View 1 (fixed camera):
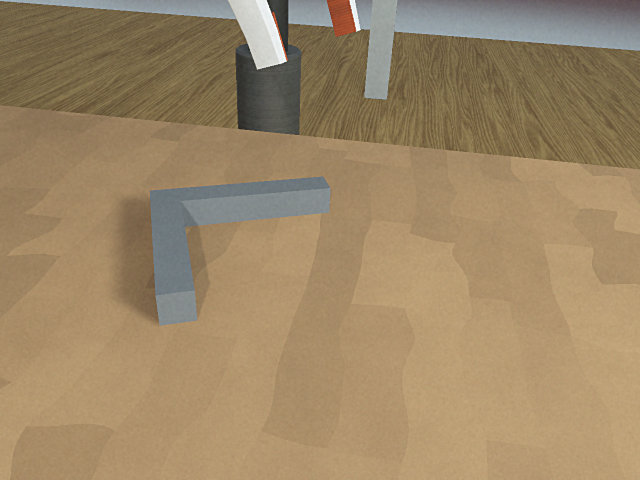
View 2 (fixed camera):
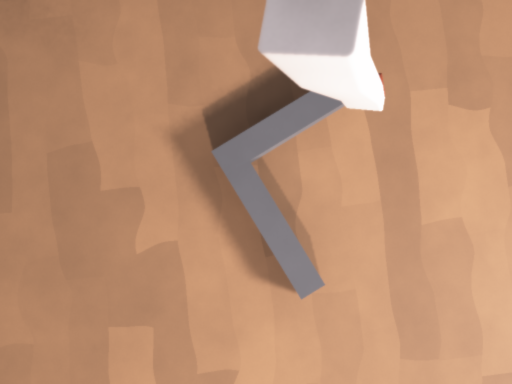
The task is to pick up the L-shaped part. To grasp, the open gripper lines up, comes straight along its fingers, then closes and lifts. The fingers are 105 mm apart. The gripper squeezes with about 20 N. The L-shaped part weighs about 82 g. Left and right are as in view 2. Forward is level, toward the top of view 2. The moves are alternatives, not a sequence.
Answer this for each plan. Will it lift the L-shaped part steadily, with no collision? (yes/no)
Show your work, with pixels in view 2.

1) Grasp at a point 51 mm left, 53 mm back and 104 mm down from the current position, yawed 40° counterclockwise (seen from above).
Open fingertips: (237, 71) and (307, 194)
Their height above the table: 8 mm
Way in: clear.
The fingers overlap it by 16 mm from their tips.
Width at the pads: 19 mm
Once gripped, the pads press on it head-on.
Weight: about 82 g
Center of mass: (284, 169)
The pads can hold that.
Answer: yes

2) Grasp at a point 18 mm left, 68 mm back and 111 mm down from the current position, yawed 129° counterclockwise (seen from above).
Open fingertips: (255, 187) and (376, 120)
Their height above the table: 1 mm
Way in: a finger hits the L-shaped part at (256, 211).
Answer: no

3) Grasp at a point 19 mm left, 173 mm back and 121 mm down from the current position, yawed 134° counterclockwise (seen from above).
Open fingertips: (257, 330) and (370, 254)
Their height above the table: -8 mm
Way in: a finger hits the table at (391, 263).
Answer: no
